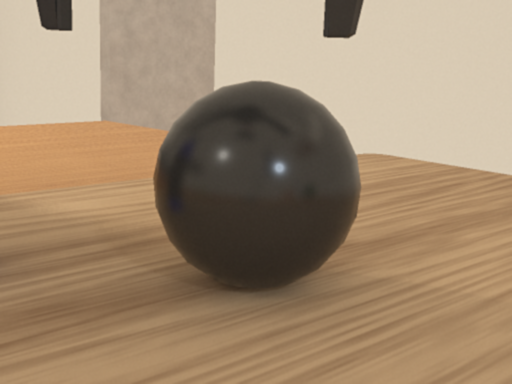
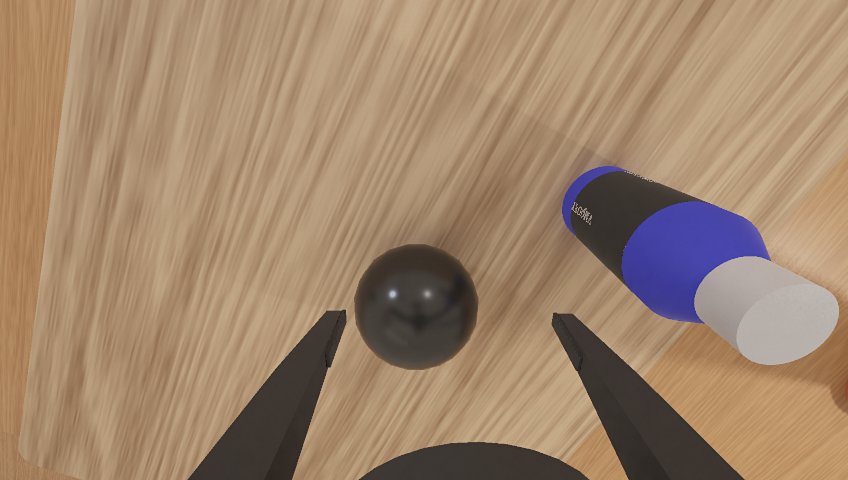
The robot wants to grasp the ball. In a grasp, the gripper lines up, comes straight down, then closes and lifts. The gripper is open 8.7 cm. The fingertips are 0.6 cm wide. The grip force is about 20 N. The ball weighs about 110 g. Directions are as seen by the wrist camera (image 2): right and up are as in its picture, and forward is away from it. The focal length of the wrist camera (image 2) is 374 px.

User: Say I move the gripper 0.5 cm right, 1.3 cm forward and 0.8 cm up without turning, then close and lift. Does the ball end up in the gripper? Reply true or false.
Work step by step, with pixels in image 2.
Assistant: Open fingertips: [362, 291] and [552, 293]
Their height above the table: 6.8 cm
Way in: clear.
Between the pads: nothing. They close 0.9 cm short of it.
Answer: false

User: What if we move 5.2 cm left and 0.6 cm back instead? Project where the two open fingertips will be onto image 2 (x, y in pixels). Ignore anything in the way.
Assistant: [216, 318] and [429, 321]

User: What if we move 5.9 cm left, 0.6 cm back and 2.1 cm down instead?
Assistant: [199, 369] and [411, 372]

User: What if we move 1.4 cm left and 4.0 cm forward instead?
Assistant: [334, 300] and [498, 302]

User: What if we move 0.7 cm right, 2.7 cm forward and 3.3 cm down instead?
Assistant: [372, 370] and [548, 373]

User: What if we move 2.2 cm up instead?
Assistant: [346, 264] and [551, 266]

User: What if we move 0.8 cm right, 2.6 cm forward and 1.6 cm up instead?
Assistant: [374, 272] and [551, 274]

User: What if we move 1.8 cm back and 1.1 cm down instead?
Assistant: [336, 354] and [568, 357]

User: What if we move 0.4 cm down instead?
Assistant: [346, 325] and [552, 328]
